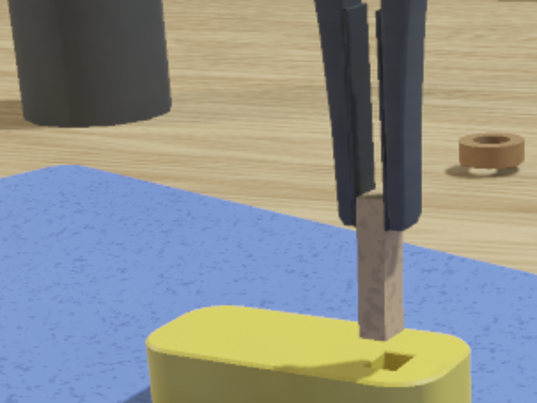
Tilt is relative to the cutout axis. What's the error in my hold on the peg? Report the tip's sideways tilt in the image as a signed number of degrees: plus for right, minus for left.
-2°
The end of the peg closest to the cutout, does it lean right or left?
It leans left.
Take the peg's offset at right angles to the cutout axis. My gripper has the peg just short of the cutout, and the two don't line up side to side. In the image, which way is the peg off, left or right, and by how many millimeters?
Left, 1 mm
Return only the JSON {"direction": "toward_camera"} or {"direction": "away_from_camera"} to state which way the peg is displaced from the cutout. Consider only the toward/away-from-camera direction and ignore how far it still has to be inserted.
{"direction": "toward_camera"}
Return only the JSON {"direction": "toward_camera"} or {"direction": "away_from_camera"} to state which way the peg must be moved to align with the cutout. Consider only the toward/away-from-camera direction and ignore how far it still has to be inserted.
{"direction": "away_from_camera"}
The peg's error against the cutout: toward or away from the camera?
Toward
